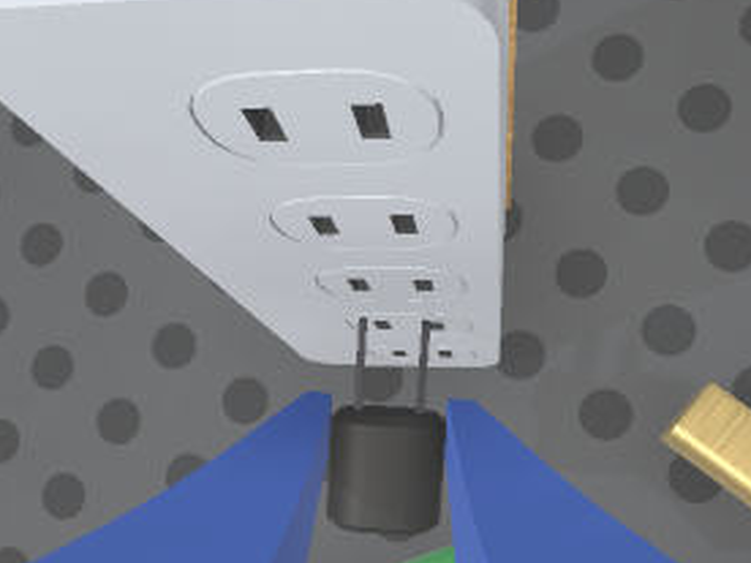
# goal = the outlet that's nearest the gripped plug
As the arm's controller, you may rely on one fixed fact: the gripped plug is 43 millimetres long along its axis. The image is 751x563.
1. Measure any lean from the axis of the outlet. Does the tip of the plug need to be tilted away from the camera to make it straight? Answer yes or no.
yes

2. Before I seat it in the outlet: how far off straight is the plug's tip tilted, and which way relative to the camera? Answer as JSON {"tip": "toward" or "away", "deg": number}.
{"tip": "toward", "deg": 16}

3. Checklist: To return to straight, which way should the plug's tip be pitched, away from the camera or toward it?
The tip should be pitched 16° away from the camera.

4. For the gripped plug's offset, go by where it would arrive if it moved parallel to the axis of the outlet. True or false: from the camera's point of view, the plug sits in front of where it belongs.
False

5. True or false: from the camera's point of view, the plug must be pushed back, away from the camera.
False

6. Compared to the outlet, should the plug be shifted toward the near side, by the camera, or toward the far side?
Toward the near side, 5.4 mm.

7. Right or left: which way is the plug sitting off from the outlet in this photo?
right
